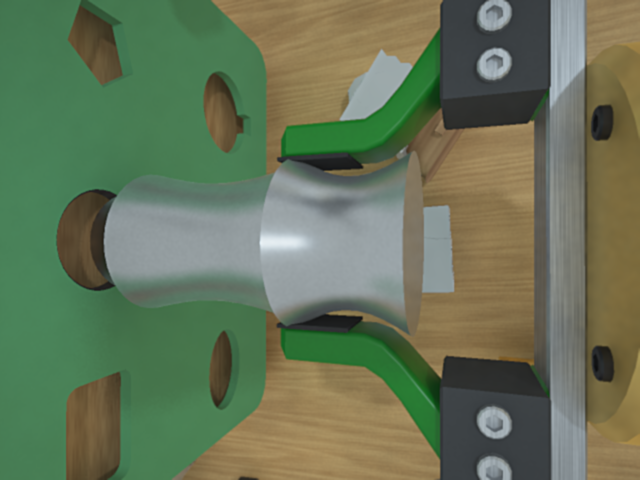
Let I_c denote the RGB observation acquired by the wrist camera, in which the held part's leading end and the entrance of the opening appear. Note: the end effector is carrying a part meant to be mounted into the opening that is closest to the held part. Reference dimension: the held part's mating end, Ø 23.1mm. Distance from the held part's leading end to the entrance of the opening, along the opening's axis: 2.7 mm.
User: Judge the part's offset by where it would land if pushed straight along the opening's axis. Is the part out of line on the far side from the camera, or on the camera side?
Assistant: On the far side from the camera, 4.9 mm.

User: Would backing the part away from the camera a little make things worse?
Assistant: Yes

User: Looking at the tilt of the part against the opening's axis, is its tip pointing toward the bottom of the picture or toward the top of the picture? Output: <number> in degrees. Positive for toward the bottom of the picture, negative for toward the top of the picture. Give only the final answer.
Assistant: 0

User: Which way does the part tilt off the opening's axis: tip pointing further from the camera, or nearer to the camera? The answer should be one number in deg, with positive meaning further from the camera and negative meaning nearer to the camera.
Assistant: 1

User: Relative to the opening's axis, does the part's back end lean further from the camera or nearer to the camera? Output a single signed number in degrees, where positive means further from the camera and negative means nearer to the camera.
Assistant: -1

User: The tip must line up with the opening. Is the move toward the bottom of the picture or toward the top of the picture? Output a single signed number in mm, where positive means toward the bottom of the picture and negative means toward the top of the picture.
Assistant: -0.3

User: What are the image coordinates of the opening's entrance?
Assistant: (102, 240)

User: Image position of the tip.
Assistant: (126, 241)

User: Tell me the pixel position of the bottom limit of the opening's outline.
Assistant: (102, 288)

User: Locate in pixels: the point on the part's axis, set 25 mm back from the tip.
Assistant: (212, 241)

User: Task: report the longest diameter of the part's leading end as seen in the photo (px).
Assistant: 88

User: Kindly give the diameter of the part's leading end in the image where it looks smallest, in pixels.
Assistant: 67

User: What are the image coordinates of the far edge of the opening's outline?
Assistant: (137, 240)

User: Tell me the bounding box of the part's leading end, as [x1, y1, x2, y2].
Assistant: [90, 197, 157, 285]

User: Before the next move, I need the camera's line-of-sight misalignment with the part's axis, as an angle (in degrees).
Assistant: 46

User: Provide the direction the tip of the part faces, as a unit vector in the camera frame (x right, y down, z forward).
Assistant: [-0.94, -0.01, 0.33]

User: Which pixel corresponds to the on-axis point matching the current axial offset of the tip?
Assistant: (111, 240)

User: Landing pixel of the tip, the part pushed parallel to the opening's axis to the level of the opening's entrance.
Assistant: (118, 241)
